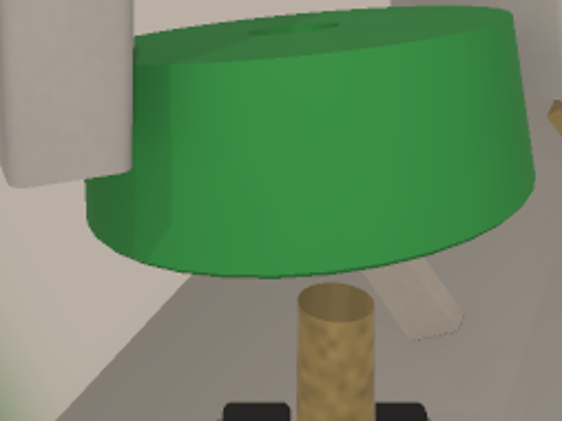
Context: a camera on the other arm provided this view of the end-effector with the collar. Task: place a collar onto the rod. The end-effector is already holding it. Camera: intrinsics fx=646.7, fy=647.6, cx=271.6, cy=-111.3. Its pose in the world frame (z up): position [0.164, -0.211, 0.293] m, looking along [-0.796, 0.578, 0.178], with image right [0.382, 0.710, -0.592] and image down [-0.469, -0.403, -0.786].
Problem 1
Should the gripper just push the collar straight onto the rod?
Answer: Not yet. Swing the collar's rear end 7° to the right, pivoting on its leading end. Move the collar 2.3 mm to the right and 4.3 mm further from the camera. Then guide it straight on.

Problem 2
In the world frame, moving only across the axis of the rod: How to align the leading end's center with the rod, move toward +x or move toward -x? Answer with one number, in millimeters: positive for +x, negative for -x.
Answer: -2.5

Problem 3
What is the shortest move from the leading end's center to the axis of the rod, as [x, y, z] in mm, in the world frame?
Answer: [-2.5, 4.0, -1.2]

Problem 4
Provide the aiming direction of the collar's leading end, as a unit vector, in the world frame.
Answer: [-0.33, -0.40, -0.86]

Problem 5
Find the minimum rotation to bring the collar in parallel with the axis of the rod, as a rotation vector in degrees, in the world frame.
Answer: [-5, 4, 0]

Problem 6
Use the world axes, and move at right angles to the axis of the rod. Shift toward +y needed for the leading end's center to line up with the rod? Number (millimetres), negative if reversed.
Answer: 4.0

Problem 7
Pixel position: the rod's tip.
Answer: (335, 301)

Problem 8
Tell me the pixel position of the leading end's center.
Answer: (308, 177)

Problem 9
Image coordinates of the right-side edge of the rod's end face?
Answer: (374, 303)

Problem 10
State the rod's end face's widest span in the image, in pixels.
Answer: 77 px

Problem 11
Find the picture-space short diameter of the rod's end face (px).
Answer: 39 px

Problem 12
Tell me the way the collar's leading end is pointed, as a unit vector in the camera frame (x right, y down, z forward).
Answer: [0.10, 0.99, -0.12]

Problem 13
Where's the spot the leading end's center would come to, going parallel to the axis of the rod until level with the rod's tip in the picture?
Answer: (306, 329)

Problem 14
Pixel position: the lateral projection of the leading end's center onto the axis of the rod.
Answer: (336, 161)

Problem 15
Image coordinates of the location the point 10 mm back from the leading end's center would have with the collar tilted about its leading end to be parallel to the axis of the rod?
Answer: (309, 43)
